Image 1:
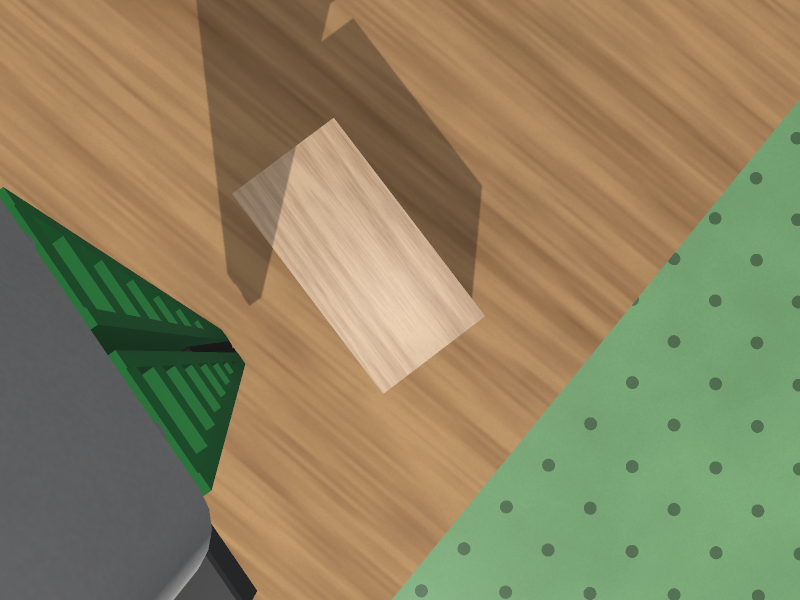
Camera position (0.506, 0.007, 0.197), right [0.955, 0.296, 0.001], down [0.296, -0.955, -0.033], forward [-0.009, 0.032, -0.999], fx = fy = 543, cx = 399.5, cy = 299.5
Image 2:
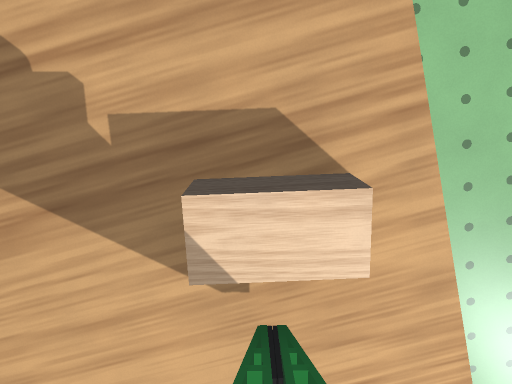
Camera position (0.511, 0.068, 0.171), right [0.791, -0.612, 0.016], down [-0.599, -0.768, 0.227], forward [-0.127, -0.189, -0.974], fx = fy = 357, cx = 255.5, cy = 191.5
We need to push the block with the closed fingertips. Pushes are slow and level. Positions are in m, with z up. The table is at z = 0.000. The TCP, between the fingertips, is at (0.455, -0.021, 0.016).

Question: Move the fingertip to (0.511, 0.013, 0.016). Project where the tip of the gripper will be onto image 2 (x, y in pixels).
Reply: (325, 208)

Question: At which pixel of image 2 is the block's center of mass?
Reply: (275, 224)

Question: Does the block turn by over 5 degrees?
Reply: Yes.

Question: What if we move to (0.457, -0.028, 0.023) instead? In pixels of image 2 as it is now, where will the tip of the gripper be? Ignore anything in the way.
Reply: (285, 346)
